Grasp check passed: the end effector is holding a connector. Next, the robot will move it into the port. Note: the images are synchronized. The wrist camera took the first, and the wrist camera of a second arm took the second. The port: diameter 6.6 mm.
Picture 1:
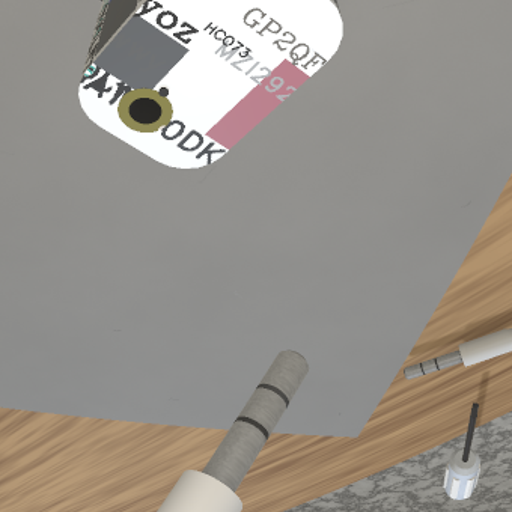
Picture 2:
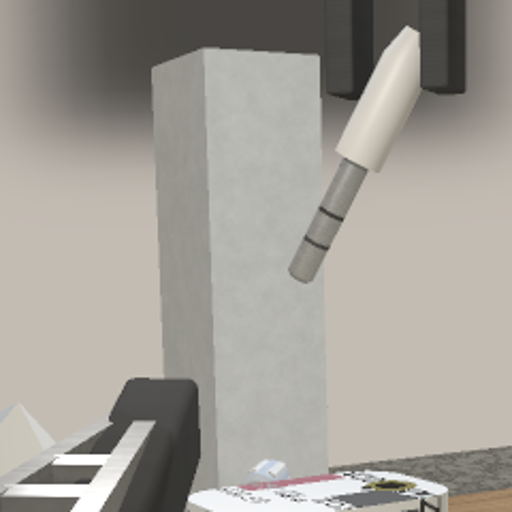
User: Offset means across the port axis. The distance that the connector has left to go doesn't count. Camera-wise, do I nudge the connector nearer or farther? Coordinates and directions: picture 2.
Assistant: nearer
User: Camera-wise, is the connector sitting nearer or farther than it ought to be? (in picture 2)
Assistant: farther
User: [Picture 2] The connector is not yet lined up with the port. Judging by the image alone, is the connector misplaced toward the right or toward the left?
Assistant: Toward the left
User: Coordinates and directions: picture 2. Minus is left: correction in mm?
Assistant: 19.5 mm
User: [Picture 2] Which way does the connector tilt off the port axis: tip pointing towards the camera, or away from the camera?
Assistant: away
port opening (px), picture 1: [145, 110]
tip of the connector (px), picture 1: [295, 358]
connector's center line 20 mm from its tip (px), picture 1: [242, 444]
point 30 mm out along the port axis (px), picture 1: [131, 217]
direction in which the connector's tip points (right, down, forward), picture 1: [0.49, -0.64, 0.59]
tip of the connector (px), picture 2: [298, 278]
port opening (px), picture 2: [390, 485]
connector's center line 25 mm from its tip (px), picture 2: [347, 181]
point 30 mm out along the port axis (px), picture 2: [389, 343]
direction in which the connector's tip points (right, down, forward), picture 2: [-0.46, 0.84, 0.28]
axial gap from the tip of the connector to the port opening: 42.8 mm
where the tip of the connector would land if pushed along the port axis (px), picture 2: [302, 461]
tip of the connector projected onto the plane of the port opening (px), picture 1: [283, 196]
